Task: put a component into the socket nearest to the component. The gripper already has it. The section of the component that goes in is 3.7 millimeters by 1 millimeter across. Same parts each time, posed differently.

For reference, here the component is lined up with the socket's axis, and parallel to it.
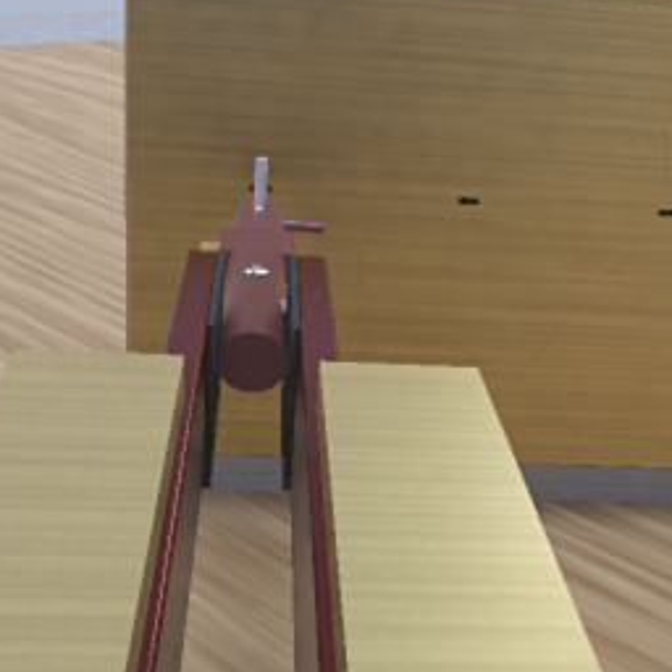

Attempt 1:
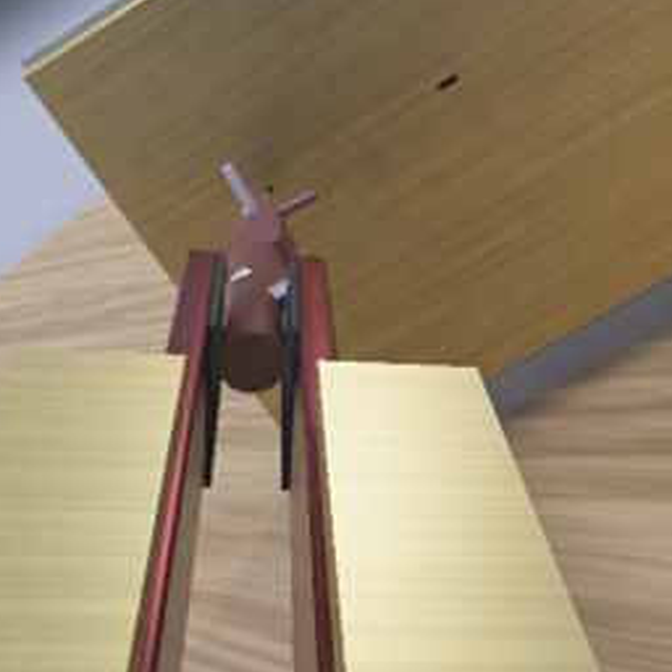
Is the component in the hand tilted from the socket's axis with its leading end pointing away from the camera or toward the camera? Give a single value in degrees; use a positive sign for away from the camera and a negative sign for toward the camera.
0

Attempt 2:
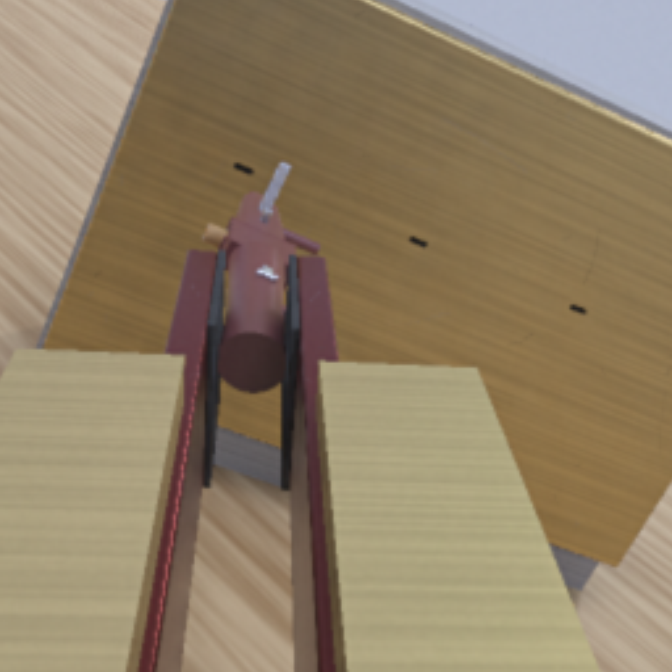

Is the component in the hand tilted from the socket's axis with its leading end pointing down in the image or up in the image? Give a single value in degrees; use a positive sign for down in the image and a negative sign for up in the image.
0

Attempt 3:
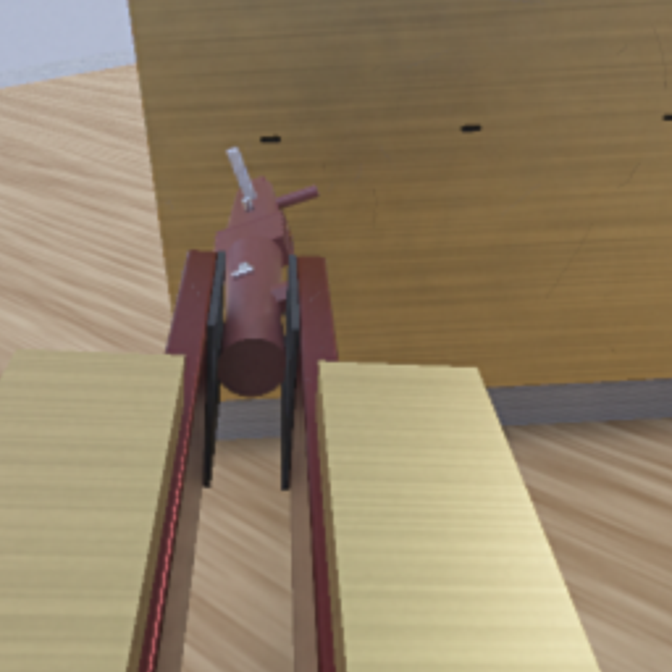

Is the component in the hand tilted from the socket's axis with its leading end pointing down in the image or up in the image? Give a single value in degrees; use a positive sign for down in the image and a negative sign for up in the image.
-3

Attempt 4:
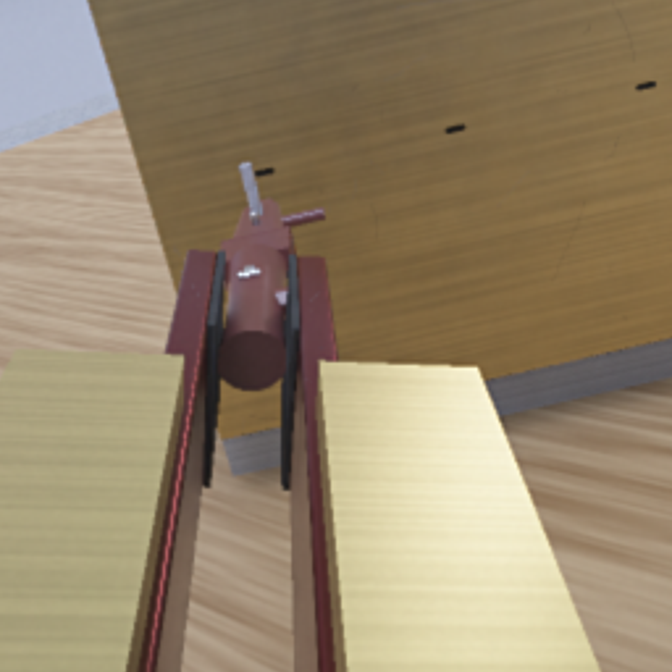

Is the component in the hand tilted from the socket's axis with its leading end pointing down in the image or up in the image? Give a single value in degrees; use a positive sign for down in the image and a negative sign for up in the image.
0
